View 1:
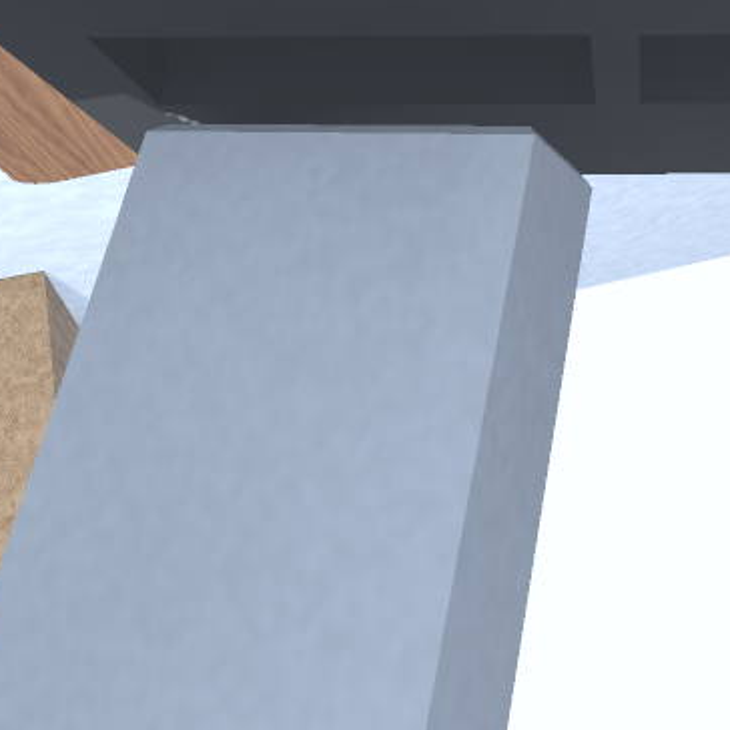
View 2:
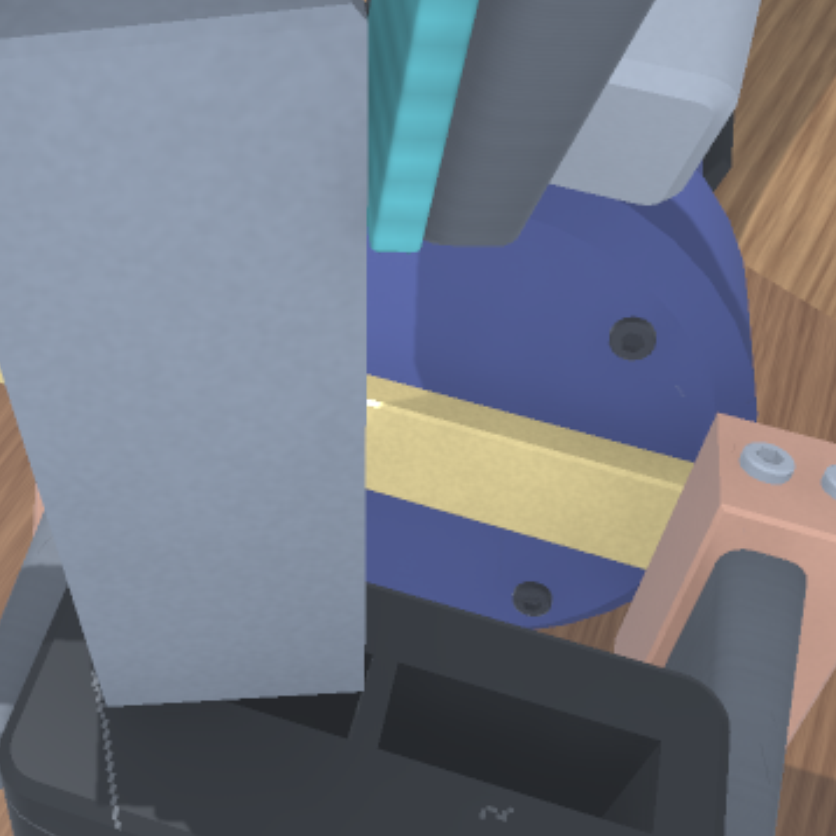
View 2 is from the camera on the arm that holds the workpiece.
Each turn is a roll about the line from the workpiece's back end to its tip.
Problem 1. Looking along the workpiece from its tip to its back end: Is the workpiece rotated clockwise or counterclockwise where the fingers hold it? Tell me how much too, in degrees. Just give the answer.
0°

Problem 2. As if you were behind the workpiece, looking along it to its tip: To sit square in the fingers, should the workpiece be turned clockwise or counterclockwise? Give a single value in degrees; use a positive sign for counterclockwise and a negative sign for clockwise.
0
